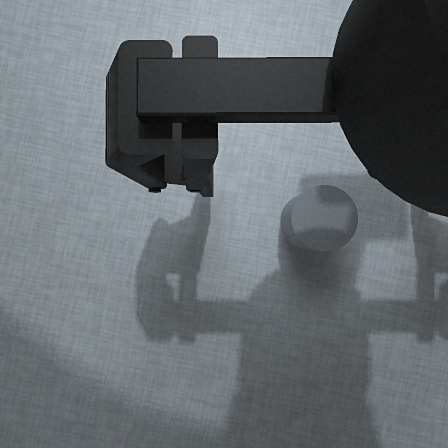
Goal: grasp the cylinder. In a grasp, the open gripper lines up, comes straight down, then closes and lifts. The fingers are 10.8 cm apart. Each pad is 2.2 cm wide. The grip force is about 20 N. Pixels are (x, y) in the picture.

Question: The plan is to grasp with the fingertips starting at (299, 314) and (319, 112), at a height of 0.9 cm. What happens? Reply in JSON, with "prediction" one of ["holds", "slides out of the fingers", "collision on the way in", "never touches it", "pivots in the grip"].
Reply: {"prediction": "holds"}
